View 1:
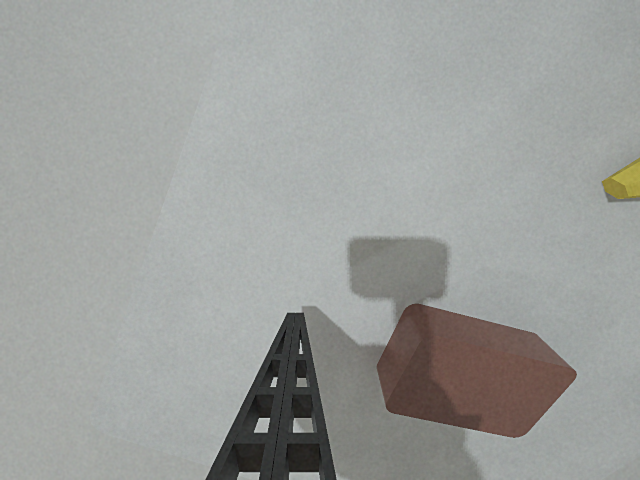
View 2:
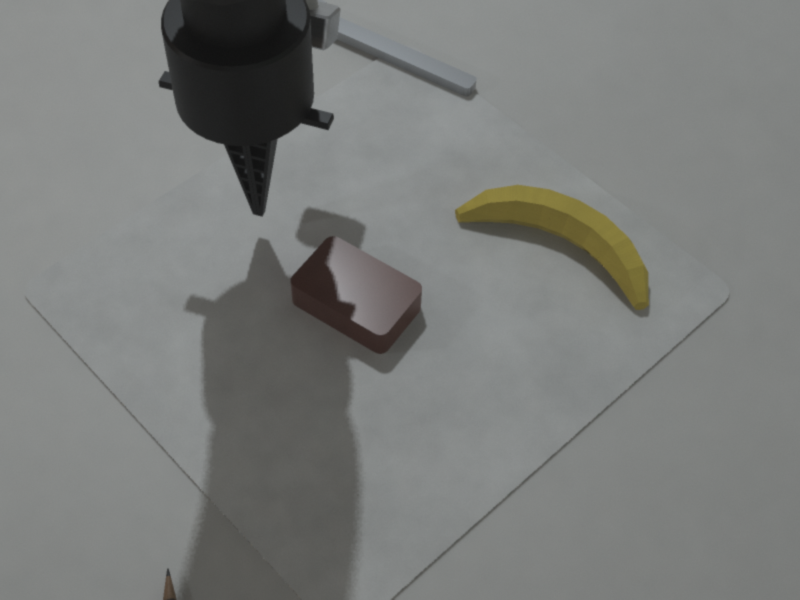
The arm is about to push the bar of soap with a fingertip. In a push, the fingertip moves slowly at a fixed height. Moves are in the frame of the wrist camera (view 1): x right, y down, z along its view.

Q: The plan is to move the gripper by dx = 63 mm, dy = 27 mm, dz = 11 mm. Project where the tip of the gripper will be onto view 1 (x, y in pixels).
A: (433, 369)

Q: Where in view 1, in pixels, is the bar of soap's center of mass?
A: (466, 371)

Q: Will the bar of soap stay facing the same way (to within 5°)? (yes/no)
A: yes

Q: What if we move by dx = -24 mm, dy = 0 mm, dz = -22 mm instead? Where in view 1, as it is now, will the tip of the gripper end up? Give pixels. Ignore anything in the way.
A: (220, 336)
